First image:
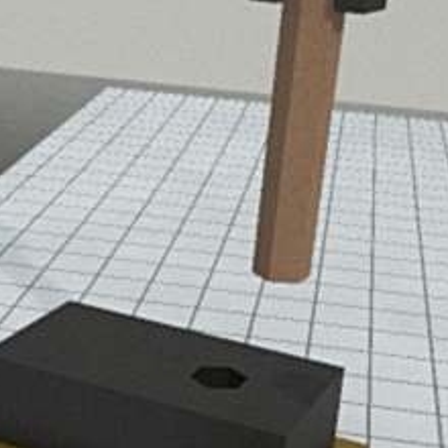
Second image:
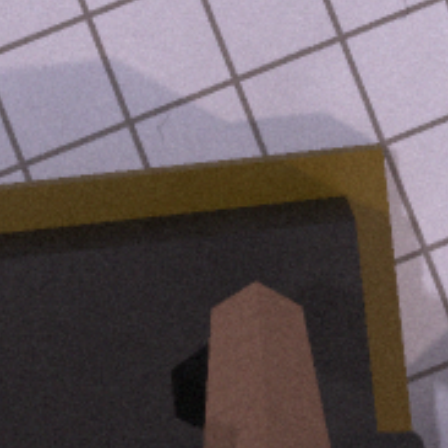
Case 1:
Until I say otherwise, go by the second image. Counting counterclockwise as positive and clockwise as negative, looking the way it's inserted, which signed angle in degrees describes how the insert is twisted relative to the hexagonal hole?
-5°
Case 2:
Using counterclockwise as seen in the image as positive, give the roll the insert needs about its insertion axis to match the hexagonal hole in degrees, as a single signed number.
5
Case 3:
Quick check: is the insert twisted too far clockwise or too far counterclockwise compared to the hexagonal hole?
clockwise
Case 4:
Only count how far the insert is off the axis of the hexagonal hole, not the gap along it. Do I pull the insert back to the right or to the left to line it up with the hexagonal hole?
left
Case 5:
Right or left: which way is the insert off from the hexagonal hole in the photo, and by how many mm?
Right, 6.6 mm
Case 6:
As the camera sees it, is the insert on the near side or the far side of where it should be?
the near side
